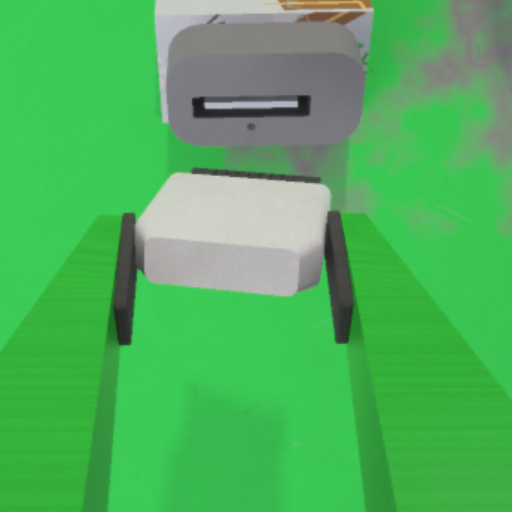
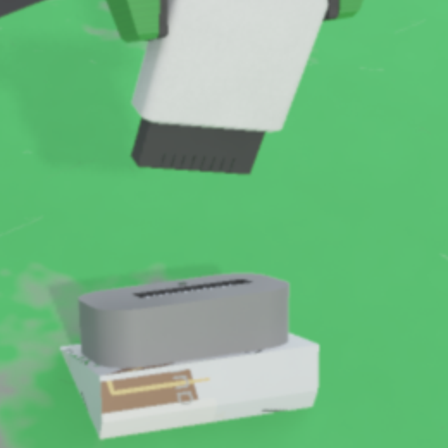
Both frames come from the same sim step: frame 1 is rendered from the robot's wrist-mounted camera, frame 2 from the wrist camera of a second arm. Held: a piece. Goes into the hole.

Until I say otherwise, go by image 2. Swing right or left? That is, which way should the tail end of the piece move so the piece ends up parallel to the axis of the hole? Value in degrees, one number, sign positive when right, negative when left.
-18
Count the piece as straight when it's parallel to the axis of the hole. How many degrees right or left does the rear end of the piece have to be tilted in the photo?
18° left.
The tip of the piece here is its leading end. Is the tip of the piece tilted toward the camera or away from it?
away
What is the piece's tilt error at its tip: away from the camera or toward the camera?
The tip is off by 18° away from the camera.
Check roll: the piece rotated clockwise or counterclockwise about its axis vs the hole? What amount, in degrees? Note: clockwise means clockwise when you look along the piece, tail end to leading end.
Clockwise, 1 degree
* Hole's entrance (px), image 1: (251,106)
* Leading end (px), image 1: (255,184)
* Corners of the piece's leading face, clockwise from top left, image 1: (192,166), (321,177), (319,203), (192,192)
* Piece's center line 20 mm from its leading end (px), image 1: (242,216)
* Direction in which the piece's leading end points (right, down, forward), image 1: [0.19, -0.31, 0.93]
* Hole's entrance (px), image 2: (192,288)
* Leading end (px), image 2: (190,166)
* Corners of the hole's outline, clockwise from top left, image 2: (130,293), (242,278), (254,282), (140,298)
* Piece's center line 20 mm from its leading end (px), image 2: (217,82)
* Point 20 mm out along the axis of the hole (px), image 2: (190,204)
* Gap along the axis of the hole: 28.9 mm
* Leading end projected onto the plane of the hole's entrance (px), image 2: (192,288)
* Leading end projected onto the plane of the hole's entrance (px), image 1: (251,106)
